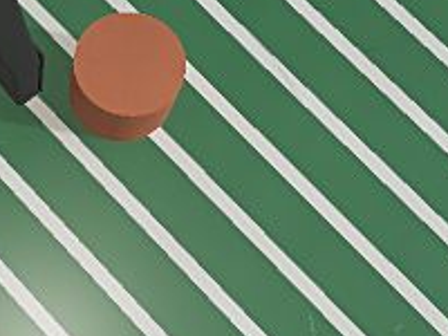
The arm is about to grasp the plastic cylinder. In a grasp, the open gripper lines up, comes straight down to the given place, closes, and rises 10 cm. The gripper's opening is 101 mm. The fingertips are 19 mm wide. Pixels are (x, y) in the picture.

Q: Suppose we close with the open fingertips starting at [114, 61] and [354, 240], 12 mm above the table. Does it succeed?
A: No.
